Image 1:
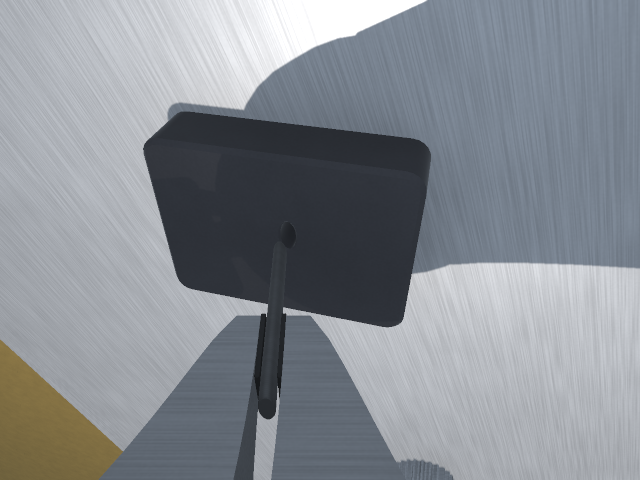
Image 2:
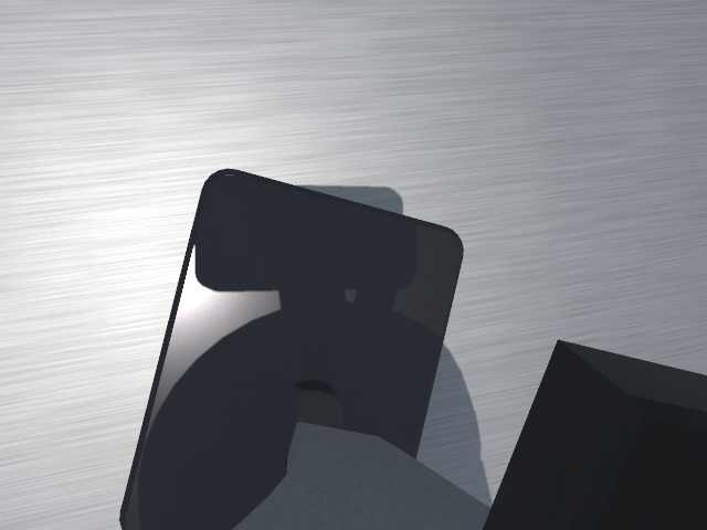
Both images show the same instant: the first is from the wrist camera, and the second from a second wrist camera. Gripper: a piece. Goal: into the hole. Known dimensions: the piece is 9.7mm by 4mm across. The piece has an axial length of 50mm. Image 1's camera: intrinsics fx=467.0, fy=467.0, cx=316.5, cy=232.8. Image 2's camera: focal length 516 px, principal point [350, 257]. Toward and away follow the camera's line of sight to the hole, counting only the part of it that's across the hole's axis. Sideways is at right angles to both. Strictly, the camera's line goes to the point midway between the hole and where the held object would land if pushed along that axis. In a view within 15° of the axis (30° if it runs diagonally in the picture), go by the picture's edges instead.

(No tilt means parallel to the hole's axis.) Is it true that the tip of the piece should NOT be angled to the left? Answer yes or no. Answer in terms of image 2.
no
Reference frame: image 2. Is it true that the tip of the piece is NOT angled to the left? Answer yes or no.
yes
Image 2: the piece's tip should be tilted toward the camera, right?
no
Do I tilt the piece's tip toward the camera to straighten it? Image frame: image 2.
No.
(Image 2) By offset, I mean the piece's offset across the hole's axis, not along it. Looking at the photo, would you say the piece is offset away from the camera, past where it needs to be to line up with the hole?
No
